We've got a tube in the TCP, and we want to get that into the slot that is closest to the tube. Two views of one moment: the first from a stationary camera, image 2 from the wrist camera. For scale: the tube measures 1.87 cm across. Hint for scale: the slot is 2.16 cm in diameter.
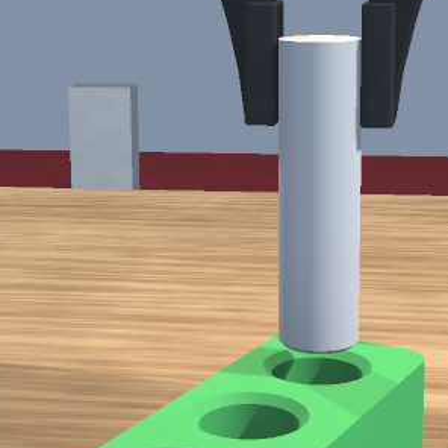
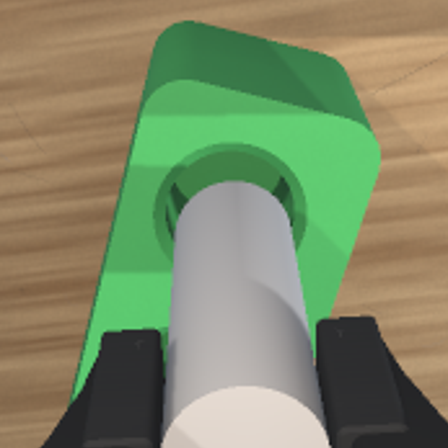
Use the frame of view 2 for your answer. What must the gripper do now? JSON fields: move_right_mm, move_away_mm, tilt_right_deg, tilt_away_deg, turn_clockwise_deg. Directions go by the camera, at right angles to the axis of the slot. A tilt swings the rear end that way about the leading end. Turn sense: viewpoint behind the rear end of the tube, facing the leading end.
{"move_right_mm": -0.3, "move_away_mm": -0.8, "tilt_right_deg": 0, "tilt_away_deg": 0, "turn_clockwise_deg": 0}
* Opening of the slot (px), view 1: (317,365)
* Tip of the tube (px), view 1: (318,341)
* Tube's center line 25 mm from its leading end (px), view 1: (319,238)
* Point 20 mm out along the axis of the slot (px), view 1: (317,283)
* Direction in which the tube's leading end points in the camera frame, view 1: [0.01, 0.98, 0.19]
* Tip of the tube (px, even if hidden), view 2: (233,234)
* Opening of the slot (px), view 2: (230,217)
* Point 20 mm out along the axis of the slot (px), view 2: (232,262)
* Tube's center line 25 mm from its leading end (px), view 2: (236,295)
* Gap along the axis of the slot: 6 mm
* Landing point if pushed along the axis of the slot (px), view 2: (232,221)
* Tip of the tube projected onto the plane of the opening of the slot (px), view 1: (318,366)

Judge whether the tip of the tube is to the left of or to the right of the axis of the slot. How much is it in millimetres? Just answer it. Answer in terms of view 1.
0 mm
